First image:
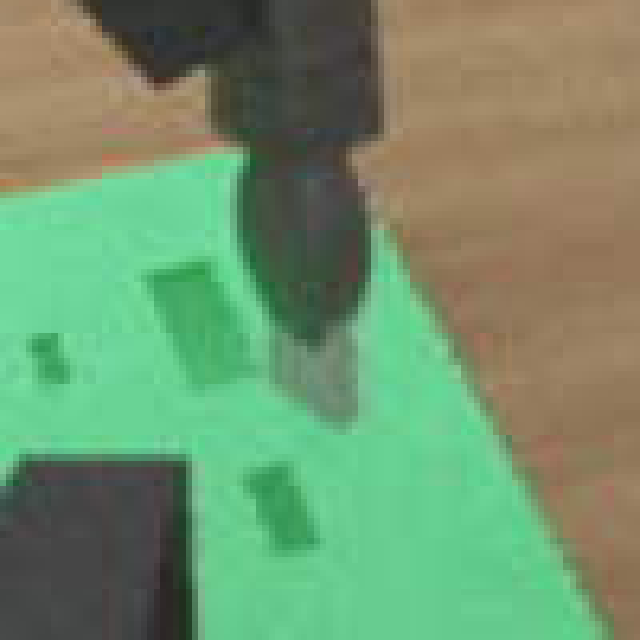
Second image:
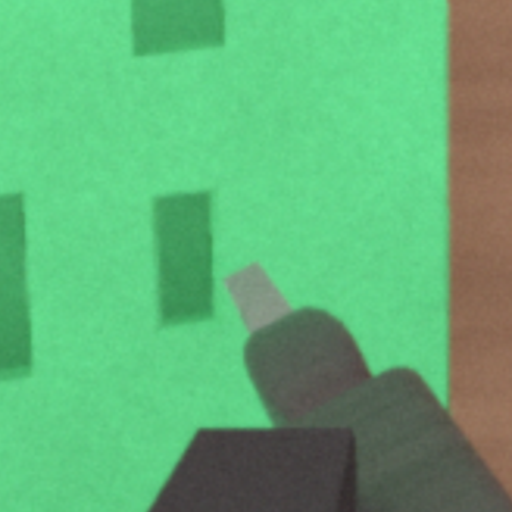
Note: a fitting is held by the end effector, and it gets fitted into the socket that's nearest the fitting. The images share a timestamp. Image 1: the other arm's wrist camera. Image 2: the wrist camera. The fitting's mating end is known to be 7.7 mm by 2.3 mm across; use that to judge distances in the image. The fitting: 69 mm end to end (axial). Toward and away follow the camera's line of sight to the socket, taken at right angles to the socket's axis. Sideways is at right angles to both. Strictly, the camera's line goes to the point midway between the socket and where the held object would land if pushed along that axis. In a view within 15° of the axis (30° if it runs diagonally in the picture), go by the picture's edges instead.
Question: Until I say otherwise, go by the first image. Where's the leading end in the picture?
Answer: (314, 402)
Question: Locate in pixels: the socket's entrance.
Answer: (283, 506)
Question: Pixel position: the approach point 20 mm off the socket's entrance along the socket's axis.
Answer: (274, 294)
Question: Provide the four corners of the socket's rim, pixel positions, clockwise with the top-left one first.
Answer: (243, 472), (287, 460), (323, 541), (279, 553)
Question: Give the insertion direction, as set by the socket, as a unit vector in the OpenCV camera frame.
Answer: [-0.01, 0.85, 0.52]
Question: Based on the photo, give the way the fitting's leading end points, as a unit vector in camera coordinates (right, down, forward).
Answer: [0.02, 0.89, 0.46]
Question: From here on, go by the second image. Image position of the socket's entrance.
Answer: (187, 262)
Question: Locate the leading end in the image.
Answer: (264, 321)
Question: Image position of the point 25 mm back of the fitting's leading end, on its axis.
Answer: (380, 488)
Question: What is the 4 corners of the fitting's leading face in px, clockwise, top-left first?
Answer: (221, 276), (255, 258), (306, 365), (272, 383)
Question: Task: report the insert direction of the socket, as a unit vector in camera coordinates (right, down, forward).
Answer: [-0.36, -0.27, 0.89]
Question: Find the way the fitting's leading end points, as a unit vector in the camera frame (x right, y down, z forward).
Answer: [-0.36, -0.19, 0.91]
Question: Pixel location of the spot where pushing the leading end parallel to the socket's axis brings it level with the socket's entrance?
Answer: (227, 259)
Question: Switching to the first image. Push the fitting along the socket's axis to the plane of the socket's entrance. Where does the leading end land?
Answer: (317, 499)
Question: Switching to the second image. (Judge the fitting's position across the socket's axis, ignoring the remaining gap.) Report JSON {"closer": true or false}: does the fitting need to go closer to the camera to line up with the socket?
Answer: {"closer": true}
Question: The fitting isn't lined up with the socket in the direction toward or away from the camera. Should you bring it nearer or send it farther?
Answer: Nearer
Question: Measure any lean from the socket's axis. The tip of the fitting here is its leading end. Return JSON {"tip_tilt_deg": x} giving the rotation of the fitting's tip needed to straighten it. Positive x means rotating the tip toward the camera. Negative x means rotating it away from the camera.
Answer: {"tip_tilt_deg": 4}
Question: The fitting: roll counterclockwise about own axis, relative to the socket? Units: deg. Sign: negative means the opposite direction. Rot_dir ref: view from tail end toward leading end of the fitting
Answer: 21
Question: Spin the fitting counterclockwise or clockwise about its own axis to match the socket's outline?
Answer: clockwise
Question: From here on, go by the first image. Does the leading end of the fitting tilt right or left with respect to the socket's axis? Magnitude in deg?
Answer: right, 1°
